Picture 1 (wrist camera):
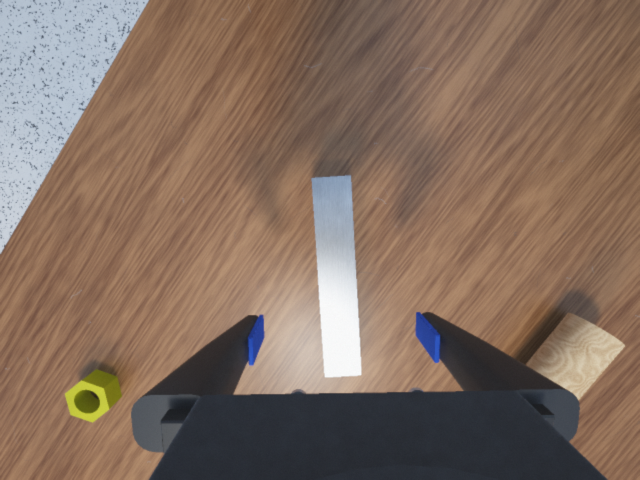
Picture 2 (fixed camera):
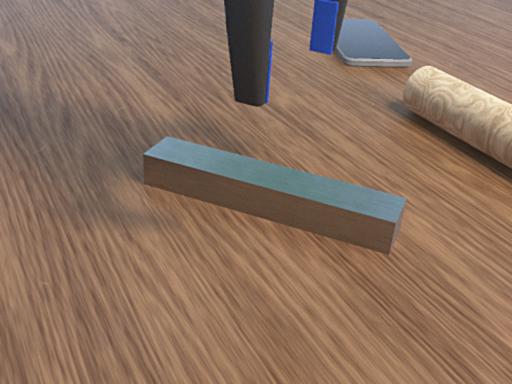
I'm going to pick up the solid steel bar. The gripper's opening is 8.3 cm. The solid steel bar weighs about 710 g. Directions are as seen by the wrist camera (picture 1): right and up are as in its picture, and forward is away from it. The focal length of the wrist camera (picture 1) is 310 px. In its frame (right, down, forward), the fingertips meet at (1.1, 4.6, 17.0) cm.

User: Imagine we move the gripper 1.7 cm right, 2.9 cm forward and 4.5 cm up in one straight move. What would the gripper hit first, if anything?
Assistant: Nothing
